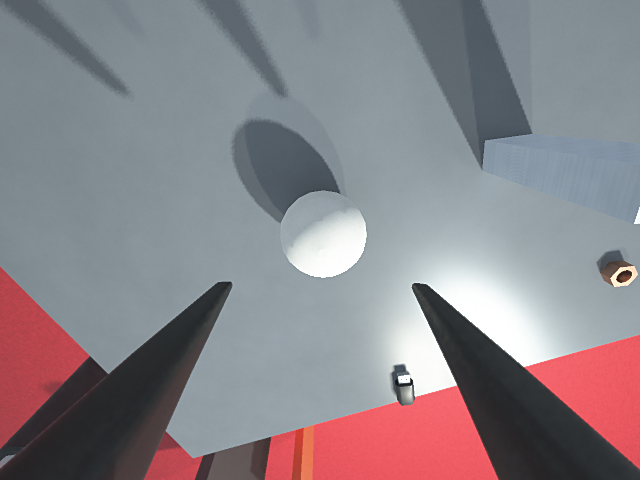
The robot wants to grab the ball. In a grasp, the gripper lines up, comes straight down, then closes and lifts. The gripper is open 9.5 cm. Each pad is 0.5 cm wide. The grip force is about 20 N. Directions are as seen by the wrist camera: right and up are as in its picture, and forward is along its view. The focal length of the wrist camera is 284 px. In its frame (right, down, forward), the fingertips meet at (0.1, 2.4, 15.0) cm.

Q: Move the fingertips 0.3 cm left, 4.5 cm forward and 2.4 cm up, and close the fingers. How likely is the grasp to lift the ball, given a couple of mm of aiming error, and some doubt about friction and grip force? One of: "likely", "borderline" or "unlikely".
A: borderline
